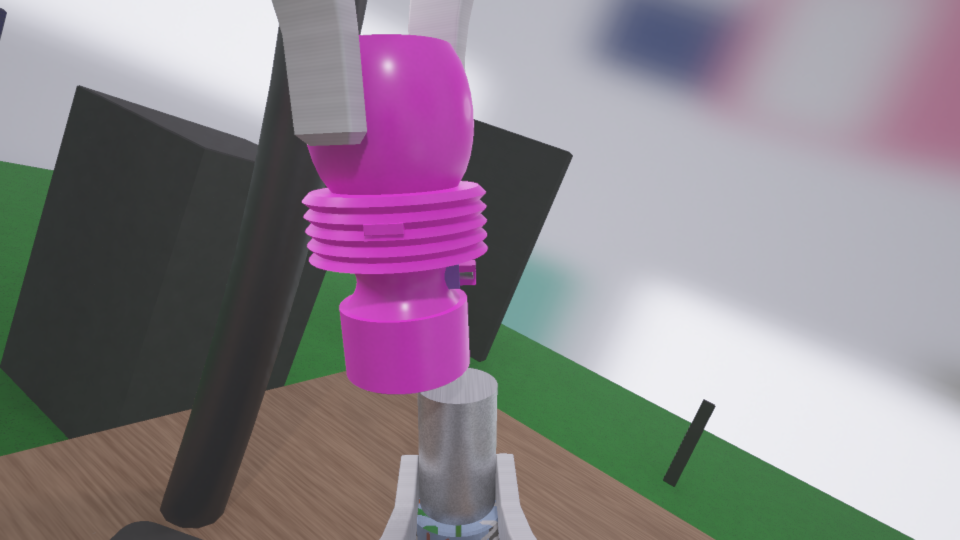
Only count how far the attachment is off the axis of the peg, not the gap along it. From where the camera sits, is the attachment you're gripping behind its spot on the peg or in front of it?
In front

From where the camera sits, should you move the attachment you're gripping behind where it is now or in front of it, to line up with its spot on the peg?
Behind

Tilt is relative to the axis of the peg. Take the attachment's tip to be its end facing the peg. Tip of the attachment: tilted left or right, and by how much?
Right by 3°

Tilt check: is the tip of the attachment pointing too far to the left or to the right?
right

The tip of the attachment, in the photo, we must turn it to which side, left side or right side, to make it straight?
left

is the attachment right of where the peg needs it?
no
